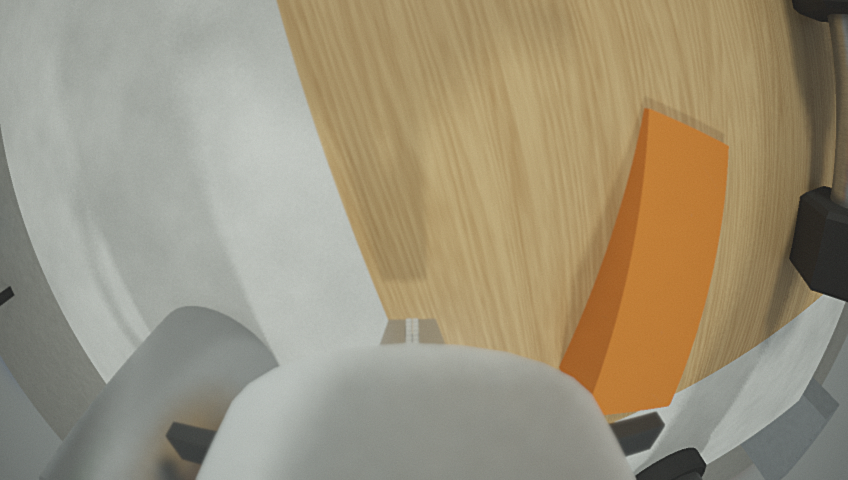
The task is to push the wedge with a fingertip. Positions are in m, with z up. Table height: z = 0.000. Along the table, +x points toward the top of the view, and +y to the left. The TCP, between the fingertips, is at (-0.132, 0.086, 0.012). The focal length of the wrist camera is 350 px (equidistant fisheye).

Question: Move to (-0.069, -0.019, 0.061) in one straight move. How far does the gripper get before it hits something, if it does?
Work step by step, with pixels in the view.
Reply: Path of the gripper's tip: (412, 330) to (810, 199)
Height above the table: 0.012 m to 0.061 m
Nothing is in the way.
Answer: All the way
